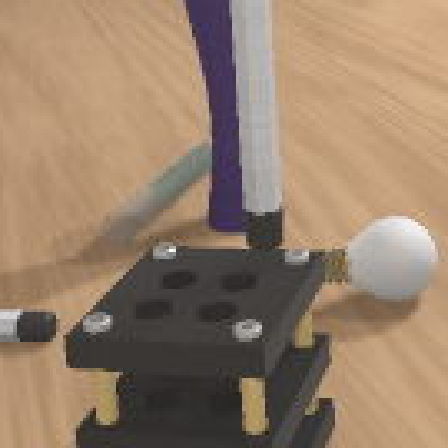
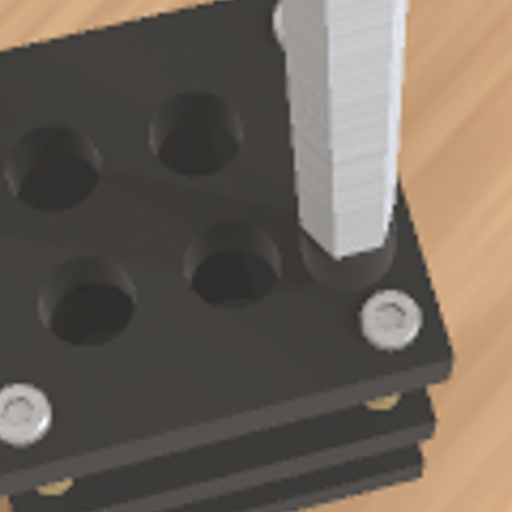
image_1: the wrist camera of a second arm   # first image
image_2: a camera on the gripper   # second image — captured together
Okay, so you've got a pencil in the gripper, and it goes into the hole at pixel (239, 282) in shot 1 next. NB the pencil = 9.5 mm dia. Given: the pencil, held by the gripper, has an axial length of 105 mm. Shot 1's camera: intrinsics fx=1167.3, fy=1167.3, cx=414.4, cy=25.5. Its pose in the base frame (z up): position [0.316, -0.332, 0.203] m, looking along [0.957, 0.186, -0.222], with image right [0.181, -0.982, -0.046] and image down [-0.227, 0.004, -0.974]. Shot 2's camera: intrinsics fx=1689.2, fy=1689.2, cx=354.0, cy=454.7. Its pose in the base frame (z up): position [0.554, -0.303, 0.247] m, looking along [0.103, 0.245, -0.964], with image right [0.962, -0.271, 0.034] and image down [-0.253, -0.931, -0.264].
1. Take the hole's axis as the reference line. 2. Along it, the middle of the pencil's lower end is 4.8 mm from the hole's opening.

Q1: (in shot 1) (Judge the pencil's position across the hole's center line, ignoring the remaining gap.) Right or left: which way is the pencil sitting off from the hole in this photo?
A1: right
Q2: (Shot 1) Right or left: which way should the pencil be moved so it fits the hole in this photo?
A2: left
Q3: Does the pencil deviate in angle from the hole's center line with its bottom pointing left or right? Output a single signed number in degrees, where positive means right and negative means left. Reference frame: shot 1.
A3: -1
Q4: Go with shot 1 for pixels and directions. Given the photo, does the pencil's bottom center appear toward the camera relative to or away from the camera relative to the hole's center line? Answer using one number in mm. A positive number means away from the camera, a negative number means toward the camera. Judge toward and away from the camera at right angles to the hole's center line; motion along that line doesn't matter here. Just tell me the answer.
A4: 9.7
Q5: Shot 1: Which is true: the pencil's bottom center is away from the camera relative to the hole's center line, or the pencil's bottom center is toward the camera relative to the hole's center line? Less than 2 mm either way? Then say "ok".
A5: away
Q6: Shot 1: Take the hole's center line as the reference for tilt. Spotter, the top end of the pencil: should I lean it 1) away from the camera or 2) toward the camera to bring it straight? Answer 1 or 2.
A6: 1
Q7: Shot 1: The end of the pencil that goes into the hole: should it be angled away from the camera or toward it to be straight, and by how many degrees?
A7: Toward the camera, 3°
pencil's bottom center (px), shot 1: (265, 244)
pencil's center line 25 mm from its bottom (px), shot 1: (259, 151)
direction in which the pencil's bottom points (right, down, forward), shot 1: [0.02, 0.96, 0.27]
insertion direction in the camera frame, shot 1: [0.05, 0.97, 0.22]
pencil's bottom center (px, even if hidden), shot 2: (348, 250)
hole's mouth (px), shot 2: (232, 264)
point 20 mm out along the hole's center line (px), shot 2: (224, 185)
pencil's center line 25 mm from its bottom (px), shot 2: (346, 153)
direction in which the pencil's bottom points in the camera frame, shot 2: [0.00, 0.22, 0.98]
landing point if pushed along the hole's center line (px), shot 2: (346, 267)
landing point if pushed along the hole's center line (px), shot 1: (266, 262)
